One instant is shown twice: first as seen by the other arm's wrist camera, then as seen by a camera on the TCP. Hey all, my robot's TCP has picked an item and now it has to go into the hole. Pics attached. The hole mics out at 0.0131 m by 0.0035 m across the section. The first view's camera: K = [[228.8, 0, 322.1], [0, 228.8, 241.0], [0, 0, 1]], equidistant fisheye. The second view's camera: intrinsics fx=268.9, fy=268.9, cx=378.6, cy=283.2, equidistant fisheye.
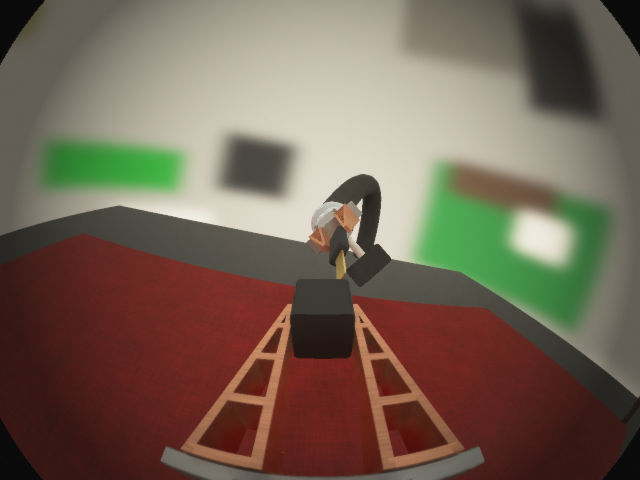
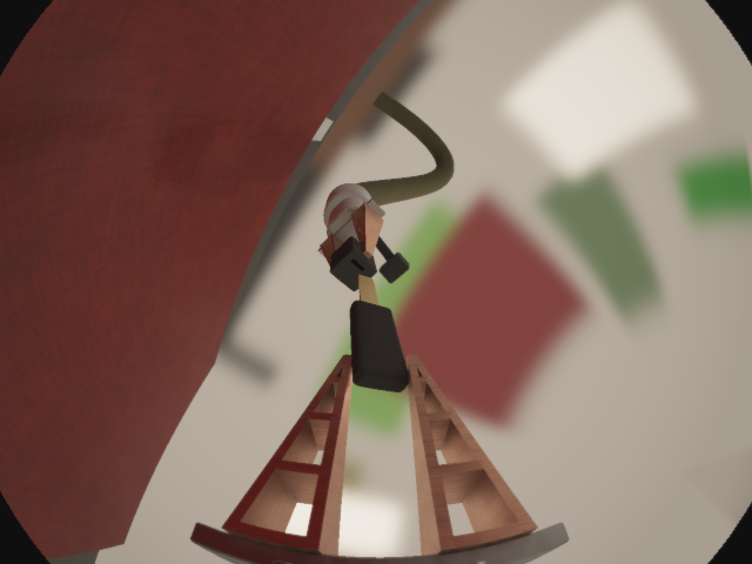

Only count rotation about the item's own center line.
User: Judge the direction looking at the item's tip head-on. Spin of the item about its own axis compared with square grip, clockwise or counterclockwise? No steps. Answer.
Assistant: counterclockwise
